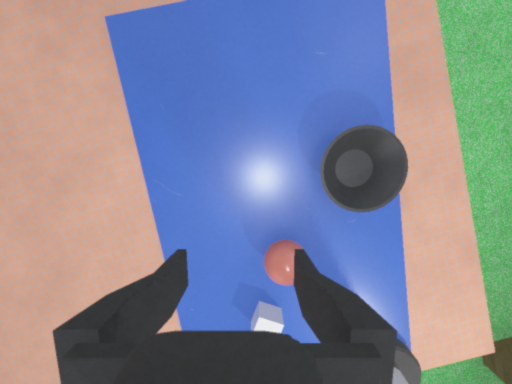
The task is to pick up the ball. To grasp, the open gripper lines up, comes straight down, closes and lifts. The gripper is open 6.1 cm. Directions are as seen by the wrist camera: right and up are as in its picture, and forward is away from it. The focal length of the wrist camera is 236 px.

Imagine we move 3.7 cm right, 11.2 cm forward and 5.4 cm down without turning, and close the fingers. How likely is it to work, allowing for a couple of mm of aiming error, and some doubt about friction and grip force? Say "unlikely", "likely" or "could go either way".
could go either way

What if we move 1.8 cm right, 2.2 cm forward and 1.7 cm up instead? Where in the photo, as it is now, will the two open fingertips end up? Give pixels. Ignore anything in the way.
(223, 232) and (314, 231)

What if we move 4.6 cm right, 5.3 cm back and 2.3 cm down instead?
(274, 380) and (449, 380)

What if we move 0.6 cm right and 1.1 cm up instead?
(198, 247) and (304, 247)

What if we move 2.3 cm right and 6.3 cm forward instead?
(236, 243) and (309, 243)

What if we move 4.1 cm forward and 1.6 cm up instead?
(203, 228) and (285, 228)

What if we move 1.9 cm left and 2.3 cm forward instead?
(169, 256) and (260, 256)

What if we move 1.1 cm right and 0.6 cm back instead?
(203, 271) and (315, 271)

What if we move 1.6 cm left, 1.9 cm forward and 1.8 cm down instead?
(172, 285) and (265, 285)
